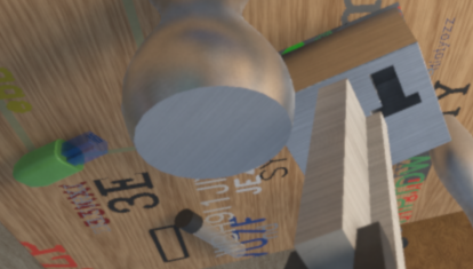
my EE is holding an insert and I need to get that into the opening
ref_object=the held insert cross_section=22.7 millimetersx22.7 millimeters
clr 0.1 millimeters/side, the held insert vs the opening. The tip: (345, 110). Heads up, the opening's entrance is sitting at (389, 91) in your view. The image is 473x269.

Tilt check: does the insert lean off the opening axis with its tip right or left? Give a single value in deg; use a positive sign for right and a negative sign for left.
+6
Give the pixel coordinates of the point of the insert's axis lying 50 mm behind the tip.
(343, 192)
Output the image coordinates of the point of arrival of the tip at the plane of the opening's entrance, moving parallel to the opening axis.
(337, 75)
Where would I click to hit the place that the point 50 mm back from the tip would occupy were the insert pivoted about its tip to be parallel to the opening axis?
(368, 202)
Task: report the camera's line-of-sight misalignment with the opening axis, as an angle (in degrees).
31°
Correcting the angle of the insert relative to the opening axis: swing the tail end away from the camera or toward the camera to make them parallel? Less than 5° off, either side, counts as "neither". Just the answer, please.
away
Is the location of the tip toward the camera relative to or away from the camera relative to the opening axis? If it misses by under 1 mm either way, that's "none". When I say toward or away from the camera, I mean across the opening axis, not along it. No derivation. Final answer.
toward
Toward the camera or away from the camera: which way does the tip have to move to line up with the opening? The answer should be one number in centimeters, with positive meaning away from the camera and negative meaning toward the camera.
+1.51
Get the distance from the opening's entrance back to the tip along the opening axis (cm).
2.75 cm
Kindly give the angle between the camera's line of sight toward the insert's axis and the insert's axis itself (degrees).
26°
